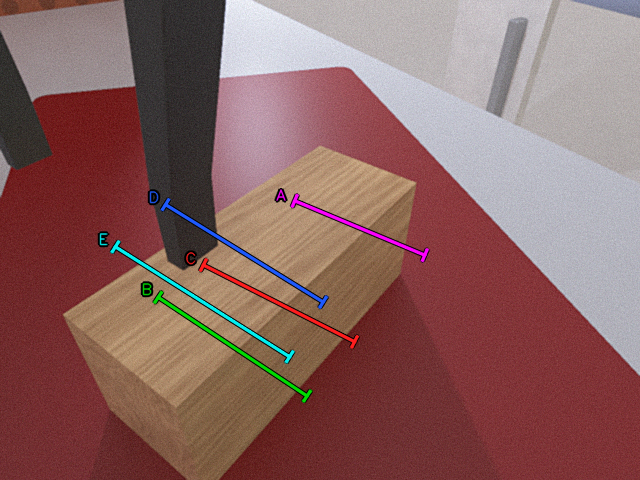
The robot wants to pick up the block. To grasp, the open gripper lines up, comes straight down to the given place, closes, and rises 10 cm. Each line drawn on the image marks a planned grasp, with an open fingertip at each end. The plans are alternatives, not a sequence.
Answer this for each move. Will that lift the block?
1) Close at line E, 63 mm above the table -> No
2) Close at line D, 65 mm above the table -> No
